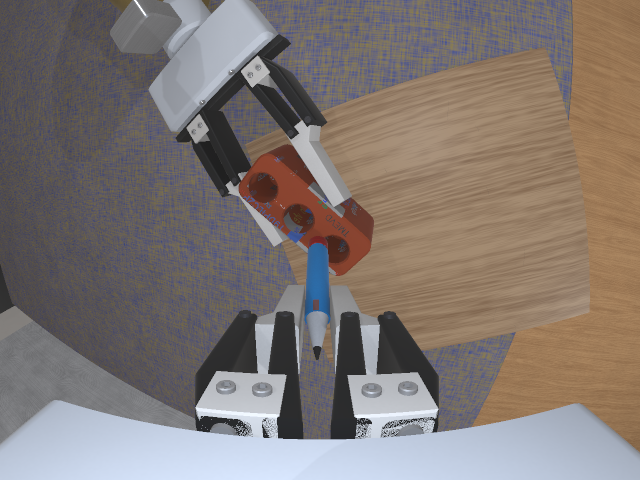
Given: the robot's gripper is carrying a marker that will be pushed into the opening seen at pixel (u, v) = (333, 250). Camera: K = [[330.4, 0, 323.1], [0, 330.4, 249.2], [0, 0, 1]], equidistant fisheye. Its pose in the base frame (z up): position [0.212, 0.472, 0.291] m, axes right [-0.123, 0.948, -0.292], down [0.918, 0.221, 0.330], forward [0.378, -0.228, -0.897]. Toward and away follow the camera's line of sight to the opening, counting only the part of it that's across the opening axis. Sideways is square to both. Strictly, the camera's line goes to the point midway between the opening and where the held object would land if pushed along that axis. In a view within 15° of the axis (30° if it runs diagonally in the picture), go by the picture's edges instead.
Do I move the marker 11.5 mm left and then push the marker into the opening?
Not yet. That move goes the wrong way. Tilt the marker's back end 14 degrees left and 4 degrees to the near side, pivoting on its leading end. Move the marker 11.5 mm right. Then guide it straight in.
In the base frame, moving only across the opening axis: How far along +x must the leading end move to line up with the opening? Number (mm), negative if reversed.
4.5
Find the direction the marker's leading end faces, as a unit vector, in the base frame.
[-0.21, -0.32, -0.92]
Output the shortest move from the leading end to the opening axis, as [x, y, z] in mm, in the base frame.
[4.5, 10.6, -1.6]
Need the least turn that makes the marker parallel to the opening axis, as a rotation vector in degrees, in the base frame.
[12, -8, 0]
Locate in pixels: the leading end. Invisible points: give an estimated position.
[317, 243]
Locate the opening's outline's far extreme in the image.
[327, 262]
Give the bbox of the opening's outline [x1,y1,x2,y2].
[318, 236, 348, 263]
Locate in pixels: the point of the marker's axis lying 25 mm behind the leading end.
[317, 265]
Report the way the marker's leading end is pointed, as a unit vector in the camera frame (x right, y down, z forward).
[-0.01, -0.57, 0.82]
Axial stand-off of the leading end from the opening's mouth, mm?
3.0 mm
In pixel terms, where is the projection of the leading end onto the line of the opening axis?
[332, 252]
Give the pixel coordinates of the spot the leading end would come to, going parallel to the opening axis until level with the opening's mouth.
[318, 241]
